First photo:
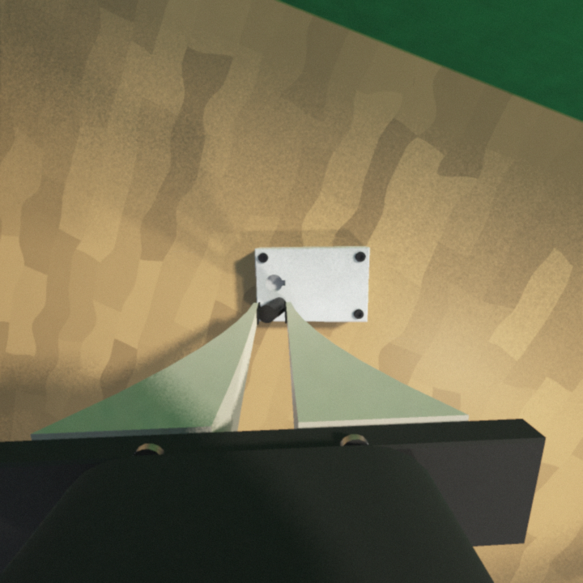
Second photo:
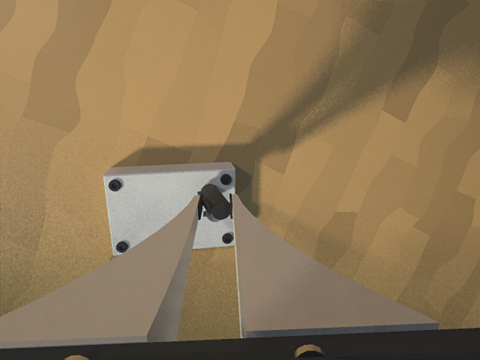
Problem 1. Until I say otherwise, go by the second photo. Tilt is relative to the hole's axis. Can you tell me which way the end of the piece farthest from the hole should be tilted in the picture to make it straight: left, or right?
Left
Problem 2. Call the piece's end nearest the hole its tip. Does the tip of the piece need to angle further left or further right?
Further right
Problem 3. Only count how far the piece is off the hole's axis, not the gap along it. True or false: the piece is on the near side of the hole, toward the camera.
True
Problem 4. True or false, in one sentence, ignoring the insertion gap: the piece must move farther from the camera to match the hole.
True, it must move farther from the camera.
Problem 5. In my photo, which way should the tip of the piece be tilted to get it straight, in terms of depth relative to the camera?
Away from the camera
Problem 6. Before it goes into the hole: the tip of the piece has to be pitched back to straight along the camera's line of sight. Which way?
Away from the lens
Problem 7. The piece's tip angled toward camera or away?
toward
